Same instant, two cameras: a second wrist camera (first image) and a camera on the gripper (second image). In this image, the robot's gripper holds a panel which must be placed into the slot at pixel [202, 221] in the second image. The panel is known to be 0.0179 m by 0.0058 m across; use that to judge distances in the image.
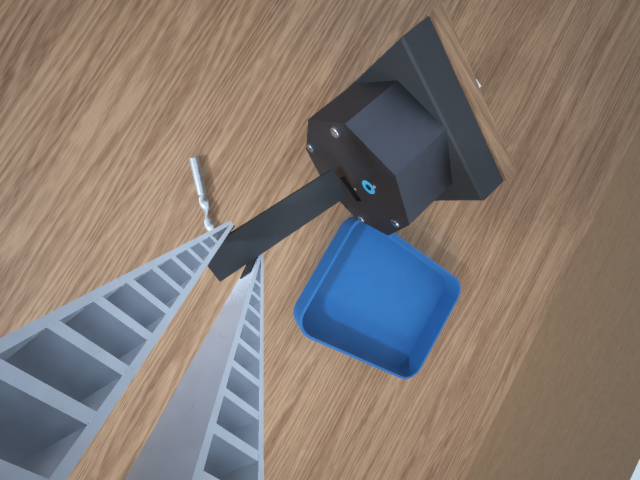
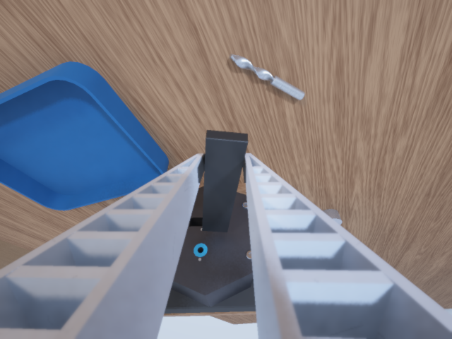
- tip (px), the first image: (338, 182)
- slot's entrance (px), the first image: (350, 189)
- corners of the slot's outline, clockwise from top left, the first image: (339, 177), (344, 176), (361, 201), (356, 201)
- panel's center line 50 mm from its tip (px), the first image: (267, 229)
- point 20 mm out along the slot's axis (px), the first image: (328, 209)
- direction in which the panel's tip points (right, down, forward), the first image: [0.80, -0.56, 0.22]
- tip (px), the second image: (214, 227)
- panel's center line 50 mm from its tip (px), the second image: (220, 185)
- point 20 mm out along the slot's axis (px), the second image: (199, 207)
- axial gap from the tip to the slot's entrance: 8.2 mm
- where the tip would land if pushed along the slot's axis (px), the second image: (215, 233)
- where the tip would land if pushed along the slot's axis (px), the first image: (348, 174)
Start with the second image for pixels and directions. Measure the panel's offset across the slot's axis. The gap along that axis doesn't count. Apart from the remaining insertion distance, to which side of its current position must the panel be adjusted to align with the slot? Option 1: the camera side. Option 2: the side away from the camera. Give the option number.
2
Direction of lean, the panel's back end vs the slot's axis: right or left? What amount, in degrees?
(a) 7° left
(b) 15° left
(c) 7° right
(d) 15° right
c
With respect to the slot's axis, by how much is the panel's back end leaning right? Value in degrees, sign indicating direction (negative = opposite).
7
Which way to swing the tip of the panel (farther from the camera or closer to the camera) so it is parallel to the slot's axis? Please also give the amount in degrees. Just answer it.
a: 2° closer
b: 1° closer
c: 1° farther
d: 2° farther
a
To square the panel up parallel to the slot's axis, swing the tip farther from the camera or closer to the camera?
closer
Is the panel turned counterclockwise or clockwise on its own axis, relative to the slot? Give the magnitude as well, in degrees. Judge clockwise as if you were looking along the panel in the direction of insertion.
clockwise, 2°
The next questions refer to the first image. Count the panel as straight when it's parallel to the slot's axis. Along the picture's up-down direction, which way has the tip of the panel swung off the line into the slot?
Downward
